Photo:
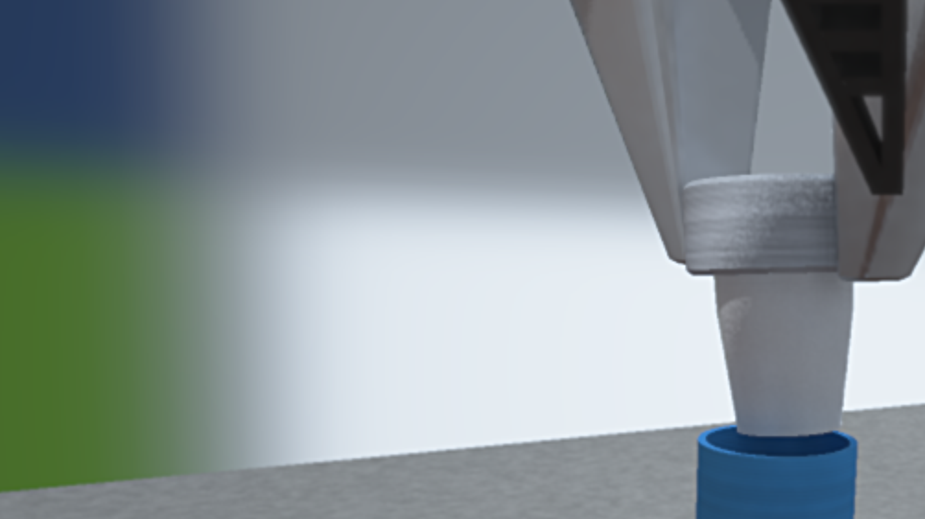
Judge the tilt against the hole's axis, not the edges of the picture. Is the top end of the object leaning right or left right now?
Left
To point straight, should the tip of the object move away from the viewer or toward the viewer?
away
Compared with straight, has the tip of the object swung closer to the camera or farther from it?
closer
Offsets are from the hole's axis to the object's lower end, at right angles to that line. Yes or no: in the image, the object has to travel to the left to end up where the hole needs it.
Yes
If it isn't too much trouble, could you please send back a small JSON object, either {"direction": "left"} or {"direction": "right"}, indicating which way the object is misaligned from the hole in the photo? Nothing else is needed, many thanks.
{"direction": "right"}
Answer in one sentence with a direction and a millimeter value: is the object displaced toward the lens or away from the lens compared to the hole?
It is displaced 4.8 mm away from the lens.
